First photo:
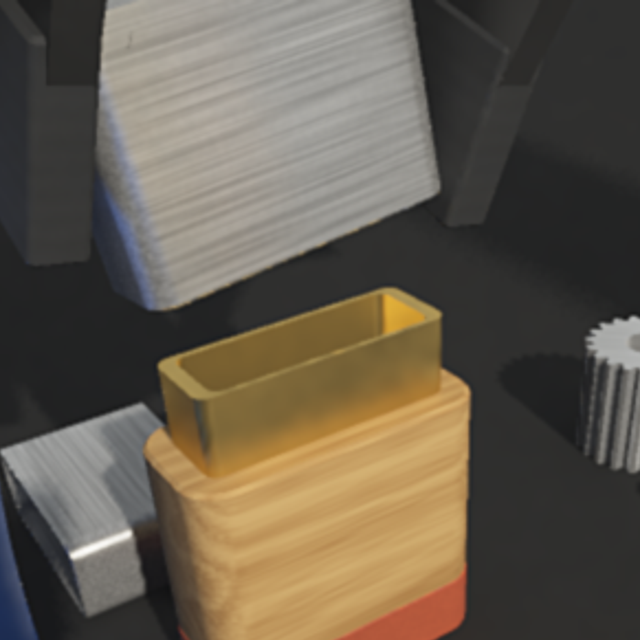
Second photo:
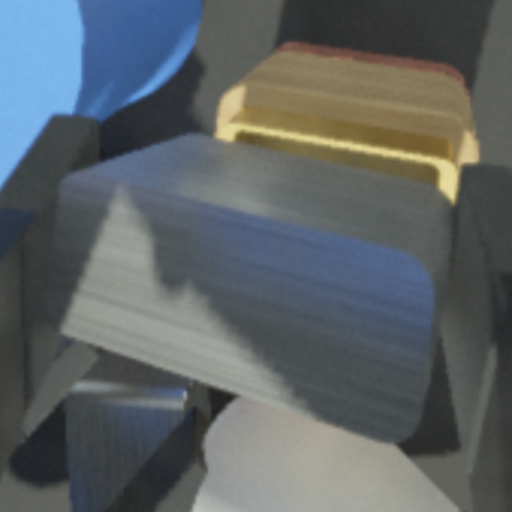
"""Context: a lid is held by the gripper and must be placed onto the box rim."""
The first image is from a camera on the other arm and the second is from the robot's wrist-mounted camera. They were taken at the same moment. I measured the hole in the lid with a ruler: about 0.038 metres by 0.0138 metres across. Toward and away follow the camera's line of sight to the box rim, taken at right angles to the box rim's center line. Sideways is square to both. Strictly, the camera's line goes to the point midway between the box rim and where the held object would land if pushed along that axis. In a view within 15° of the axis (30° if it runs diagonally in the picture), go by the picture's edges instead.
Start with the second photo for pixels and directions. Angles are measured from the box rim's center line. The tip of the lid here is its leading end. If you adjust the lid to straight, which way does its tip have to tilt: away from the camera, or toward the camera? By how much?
Toward the camera, 5.1 degrees

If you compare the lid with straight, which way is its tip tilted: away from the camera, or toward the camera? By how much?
Away from the camera, 5.1 degrees

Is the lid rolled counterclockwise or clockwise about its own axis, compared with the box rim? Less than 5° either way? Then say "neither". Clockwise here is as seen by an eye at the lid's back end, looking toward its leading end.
neither

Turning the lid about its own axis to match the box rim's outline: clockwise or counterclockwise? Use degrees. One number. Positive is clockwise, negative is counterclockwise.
0.0

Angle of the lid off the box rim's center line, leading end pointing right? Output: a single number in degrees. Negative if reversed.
8.2

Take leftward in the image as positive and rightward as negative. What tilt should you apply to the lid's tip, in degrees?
8.2°
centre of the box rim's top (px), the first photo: (303, 338)
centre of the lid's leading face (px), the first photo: (280, 238)
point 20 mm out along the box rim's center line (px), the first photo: (290, 183)
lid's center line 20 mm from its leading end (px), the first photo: (234, 60)
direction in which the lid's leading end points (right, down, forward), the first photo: [0.22, 0.81, 0.55]
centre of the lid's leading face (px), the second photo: (300, 217)
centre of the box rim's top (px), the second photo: (330, 182)
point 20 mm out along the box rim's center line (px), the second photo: (308, 239)
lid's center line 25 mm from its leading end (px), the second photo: (231, 281)
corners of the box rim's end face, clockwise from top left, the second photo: (221, 121), (457, 162), (449, 248), (212, 200)
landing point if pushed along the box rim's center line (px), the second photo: (316, 180)
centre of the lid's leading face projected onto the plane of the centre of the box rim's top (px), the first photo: (290, 344)

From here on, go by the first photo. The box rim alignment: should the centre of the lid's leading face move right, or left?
right

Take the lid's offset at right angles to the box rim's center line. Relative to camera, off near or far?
Near

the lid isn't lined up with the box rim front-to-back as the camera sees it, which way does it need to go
back, away from the camera
